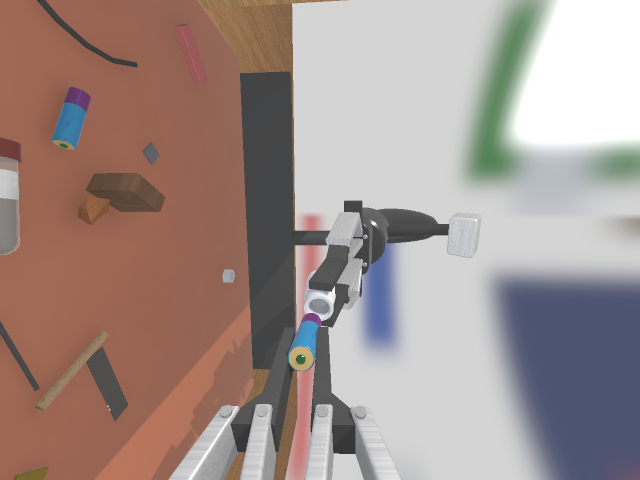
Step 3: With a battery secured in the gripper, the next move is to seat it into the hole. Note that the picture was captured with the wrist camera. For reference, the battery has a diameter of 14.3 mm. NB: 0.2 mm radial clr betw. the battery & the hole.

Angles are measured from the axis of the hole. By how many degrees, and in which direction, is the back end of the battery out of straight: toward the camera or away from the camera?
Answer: 17°, toward the camera

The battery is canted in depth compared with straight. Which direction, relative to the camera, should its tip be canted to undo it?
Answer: Toward the camera

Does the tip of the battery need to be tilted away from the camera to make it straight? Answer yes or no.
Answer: no

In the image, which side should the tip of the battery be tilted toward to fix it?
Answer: Left

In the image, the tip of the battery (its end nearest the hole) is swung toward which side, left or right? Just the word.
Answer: right

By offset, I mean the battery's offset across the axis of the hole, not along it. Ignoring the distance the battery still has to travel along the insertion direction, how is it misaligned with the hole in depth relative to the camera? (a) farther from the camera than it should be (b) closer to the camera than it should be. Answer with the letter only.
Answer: a

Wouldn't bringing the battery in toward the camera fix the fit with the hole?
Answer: Yes

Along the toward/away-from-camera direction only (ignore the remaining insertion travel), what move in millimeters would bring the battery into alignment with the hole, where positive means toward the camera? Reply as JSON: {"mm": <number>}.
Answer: {"mm": 8}

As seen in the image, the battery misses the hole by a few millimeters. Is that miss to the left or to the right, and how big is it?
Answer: To the left, 4 mm
